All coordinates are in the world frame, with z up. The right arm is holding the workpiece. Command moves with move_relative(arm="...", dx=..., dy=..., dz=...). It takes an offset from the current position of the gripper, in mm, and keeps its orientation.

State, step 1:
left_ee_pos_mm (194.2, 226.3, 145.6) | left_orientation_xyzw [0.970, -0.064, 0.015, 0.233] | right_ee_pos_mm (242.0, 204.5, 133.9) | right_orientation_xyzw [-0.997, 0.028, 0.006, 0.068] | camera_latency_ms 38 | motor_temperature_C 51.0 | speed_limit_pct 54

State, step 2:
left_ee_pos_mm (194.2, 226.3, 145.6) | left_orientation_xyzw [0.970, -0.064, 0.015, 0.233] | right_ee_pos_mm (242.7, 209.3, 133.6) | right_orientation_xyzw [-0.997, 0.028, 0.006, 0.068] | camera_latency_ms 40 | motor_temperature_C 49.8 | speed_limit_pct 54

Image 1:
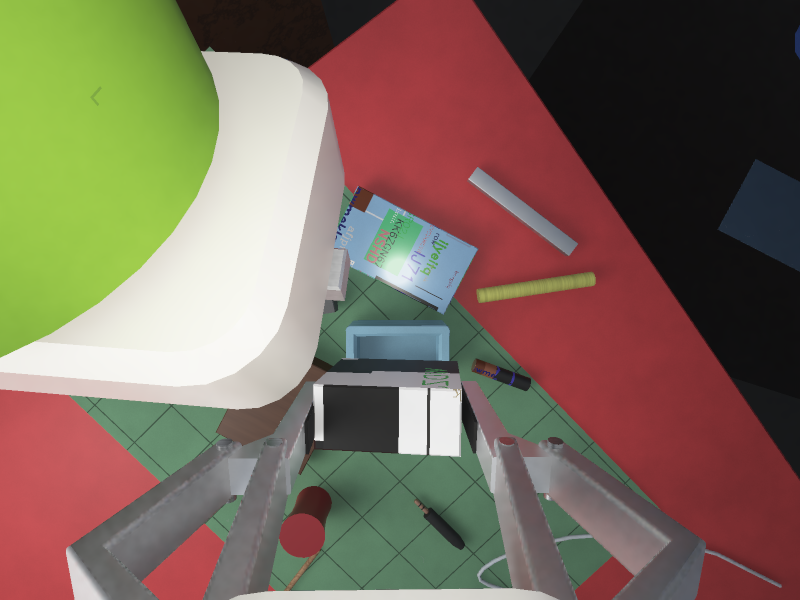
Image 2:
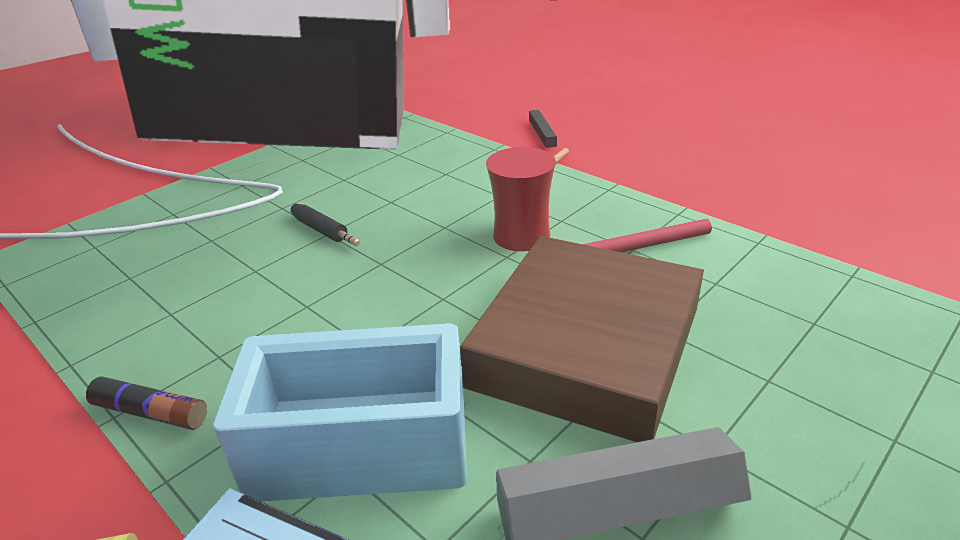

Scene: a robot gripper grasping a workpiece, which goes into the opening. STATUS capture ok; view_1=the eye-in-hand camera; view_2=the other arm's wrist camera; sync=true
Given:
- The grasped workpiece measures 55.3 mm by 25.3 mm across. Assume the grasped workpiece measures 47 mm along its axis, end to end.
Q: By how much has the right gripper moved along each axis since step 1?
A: (0.7, 4.8, -0.3)

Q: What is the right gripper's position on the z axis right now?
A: 133.6

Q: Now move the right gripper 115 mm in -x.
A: move_relative(arm="right", dx=-115.0, dy=0.0, dz=0.0)
